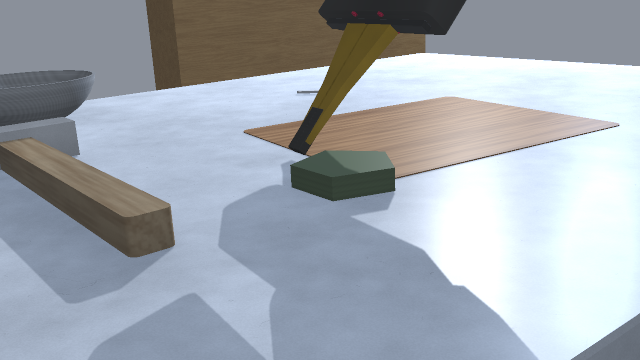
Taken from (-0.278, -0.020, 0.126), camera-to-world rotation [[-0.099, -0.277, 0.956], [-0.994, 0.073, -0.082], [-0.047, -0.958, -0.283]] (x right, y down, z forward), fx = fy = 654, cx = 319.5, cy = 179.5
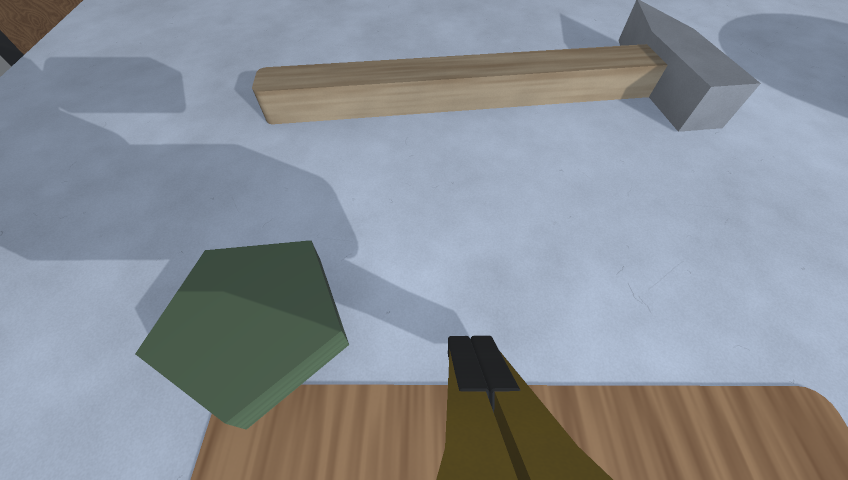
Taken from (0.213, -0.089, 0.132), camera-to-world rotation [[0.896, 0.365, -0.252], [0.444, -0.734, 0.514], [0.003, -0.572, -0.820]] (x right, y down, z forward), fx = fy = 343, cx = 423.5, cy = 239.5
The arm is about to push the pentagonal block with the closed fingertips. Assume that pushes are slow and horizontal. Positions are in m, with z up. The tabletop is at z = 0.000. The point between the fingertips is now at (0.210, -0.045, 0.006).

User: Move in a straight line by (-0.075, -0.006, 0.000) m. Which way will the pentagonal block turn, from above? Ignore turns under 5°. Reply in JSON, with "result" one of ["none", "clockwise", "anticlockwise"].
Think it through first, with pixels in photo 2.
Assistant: The push goes from (470, 345) to (296, 278).
In photo 2, it goes mostly left.
The center of mass is at (254, 319).
The push's line passes above the center of mass.
Pushing left, above the center of mass, turns it counterclockwise.
Answer: {"result": "anticlockwise"}
